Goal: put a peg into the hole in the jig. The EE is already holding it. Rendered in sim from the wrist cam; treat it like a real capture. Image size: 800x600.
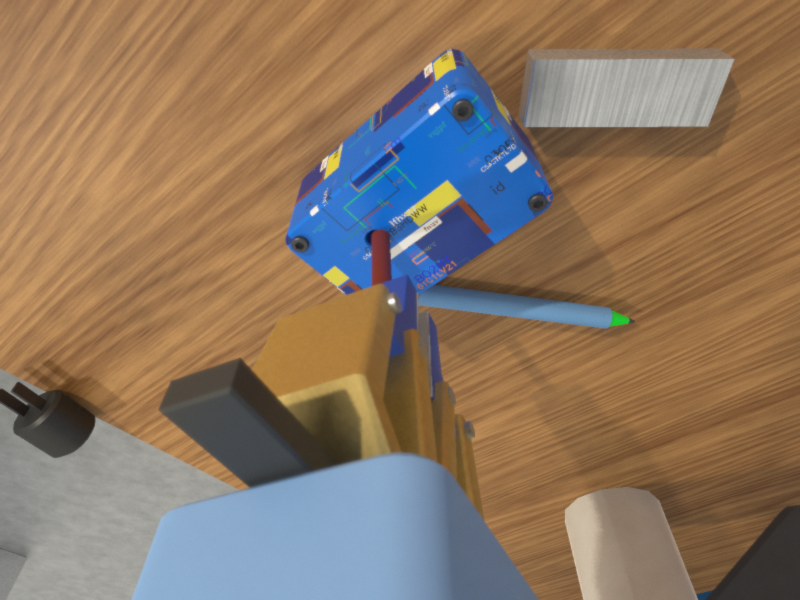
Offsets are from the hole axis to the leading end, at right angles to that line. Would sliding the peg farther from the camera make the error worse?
No

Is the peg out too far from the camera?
No

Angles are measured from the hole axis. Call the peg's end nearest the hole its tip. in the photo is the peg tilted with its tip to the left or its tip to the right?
left

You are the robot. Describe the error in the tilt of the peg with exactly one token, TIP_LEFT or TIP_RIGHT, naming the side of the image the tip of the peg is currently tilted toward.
TIP_LEFT

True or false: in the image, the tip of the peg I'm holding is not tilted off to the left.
False

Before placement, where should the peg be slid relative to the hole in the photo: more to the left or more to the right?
It should be slid more to the left.

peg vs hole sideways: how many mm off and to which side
1.5 mm, right

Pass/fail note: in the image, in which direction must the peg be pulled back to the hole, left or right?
Left

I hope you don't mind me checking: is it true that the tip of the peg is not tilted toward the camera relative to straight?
No
